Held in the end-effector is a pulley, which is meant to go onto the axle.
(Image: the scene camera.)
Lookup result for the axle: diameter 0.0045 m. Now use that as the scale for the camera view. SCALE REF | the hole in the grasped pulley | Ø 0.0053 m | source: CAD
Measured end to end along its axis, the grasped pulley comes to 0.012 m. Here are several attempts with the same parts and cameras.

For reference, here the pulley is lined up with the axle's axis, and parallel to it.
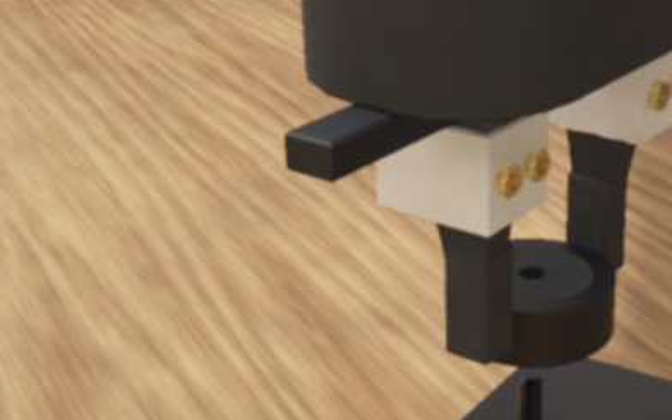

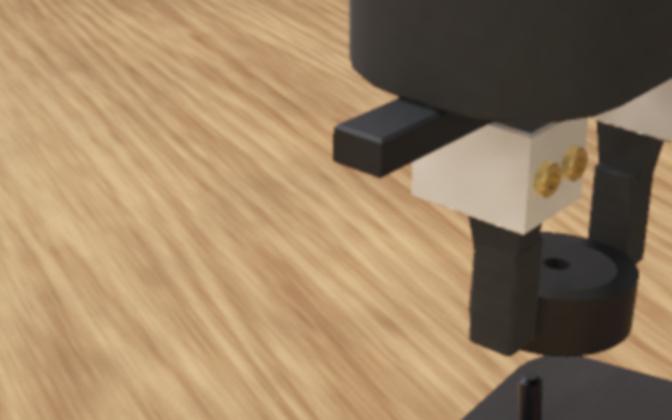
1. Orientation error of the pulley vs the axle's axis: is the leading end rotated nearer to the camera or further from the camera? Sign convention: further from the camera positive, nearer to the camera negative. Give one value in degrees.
-2
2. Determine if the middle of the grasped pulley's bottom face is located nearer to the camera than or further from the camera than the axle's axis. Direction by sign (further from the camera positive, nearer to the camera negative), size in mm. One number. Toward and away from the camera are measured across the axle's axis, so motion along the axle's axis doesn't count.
1.5
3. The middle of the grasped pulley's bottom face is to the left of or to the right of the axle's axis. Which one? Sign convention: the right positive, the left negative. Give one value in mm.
3.4
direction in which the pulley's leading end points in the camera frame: [-0.09, 0.92, 0.38]

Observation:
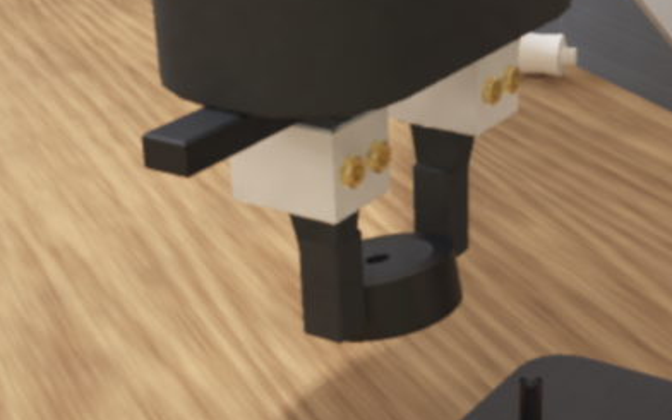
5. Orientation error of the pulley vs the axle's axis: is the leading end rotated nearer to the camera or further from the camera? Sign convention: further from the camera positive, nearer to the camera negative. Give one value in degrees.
-7
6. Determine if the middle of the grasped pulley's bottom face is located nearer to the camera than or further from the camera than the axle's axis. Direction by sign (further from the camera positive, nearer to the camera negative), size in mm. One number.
20.5
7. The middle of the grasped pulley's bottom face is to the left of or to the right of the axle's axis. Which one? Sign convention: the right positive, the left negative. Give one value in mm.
-27.7
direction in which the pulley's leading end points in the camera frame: [0.17, 0.94, 0.30]

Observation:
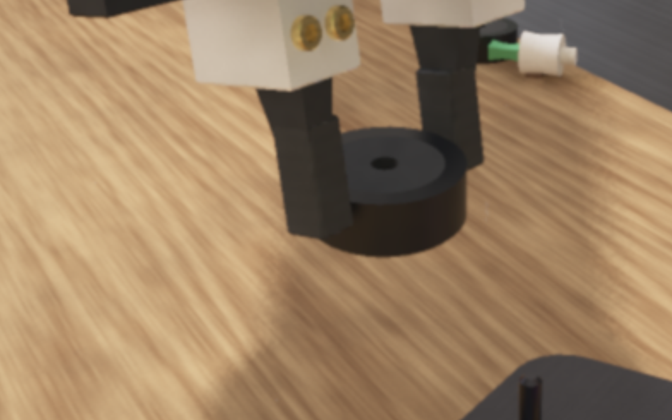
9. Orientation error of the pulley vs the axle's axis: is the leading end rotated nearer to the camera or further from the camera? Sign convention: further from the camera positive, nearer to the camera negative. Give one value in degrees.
7
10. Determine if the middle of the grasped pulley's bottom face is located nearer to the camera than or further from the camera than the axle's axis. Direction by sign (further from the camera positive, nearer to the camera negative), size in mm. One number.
14.4
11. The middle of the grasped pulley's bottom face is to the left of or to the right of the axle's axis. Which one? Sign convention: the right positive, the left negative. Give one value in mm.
-27.3
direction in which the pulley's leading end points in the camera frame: [-0.02, 0.86, 0.51]

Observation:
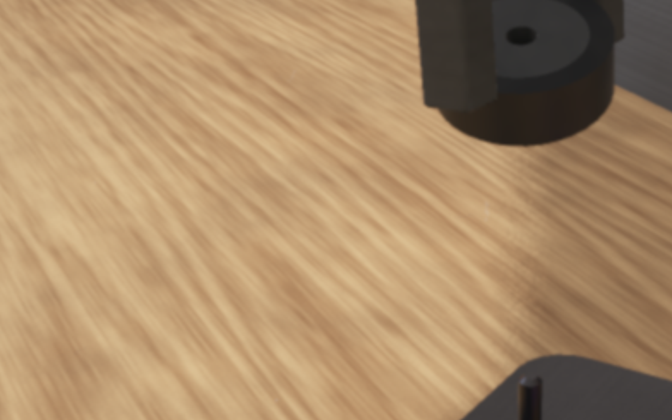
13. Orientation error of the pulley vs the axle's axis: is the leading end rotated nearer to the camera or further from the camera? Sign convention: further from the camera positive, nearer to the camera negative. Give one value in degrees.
20
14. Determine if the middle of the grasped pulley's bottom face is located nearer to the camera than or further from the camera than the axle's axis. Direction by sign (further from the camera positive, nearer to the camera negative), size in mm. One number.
-3.6
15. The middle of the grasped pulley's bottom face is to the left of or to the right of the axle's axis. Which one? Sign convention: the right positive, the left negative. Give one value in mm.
-1.9
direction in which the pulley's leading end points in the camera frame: [0.05, 0.72, 0.69]

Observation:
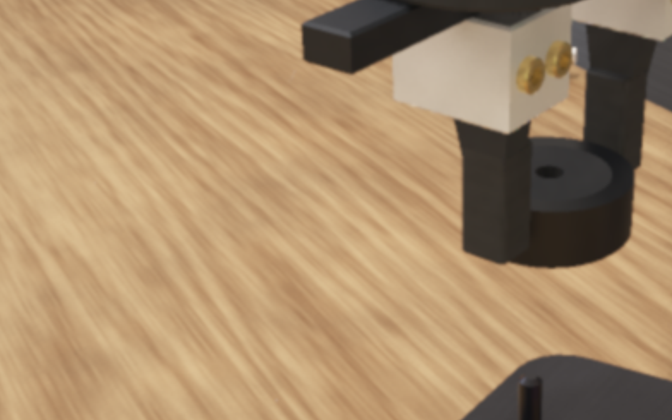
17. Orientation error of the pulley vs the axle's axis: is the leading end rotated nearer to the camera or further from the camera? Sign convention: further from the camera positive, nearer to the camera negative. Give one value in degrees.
4
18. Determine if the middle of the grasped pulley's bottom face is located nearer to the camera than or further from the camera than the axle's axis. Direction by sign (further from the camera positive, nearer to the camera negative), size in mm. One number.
3.4
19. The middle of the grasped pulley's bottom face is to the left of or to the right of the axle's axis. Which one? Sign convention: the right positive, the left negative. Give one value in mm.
2.6
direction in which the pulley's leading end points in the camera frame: [-0.02, 0.88, 0.47]

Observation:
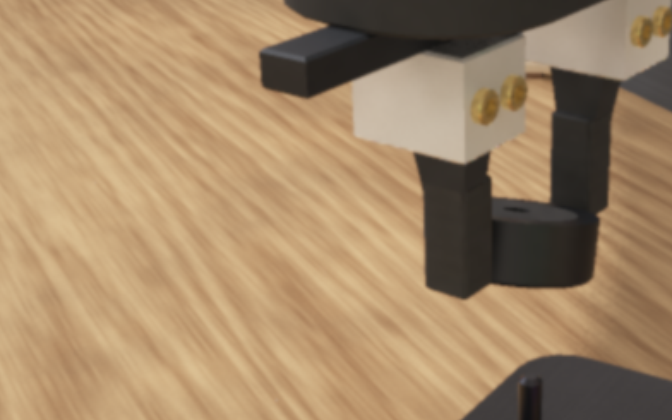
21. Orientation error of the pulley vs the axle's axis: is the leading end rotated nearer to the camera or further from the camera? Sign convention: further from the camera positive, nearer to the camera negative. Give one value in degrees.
-15
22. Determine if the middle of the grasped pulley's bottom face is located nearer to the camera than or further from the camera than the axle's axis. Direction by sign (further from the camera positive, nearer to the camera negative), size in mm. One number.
2.6
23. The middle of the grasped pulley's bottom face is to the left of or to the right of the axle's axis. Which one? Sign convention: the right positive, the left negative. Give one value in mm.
-4.0
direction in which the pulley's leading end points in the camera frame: [-0.10, 0.98, 0.16]

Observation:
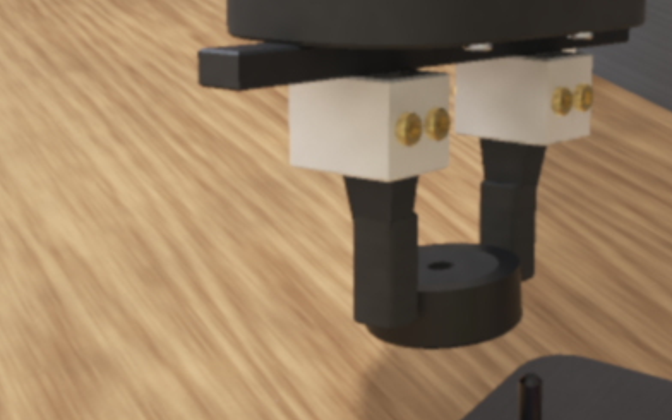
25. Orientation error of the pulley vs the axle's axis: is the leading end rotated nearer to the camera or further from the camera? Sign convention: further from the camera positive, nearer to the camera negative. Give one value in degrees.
-8
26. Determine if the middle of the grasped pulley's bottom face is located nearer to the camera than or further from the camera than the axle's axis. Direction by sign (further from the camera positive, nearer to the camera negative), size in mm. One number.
11.6
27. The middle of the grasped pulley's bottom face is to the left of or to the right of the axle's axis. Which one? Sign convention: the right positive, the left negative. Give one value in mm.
-16.7
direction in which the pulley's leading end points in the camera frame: [0.05, 0.96, 0.28]
